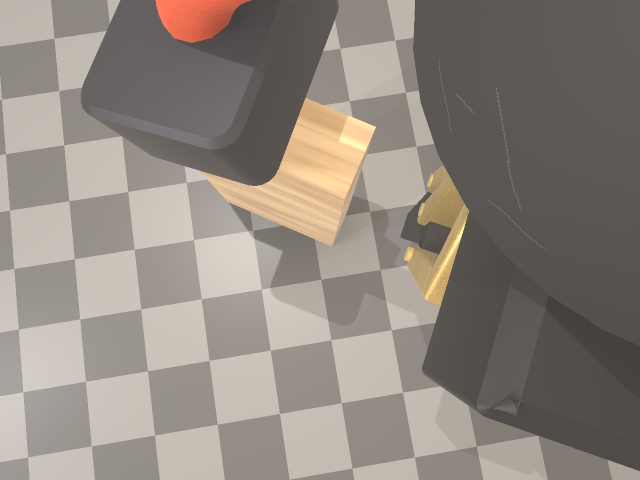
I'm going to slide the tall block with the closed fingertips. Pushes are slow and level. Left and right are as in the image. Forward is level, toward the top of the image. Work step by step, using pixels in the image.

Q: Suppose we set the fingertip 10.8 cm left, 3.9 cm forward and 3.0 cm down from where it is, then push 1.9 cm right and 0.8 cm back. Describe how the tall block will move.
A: Center of mass: (278, 176)
Path: (201, 165) to (237, 180)
The line of the push goes through the center of mass.
That leaves almost no lever to turn it.
Answer: It slides along with almost no turn.
